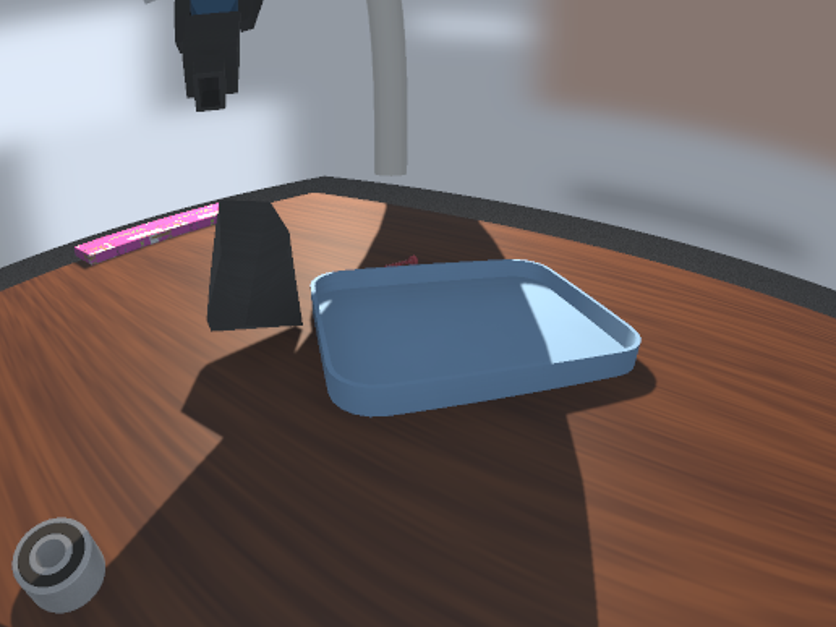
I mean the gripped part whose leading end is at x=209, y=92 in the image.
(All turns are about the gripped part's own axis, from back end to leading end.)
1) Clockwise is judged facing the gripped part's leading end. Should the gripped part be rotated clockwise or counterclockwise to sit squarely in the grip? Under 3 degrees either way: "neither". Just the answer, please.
counterclockwise
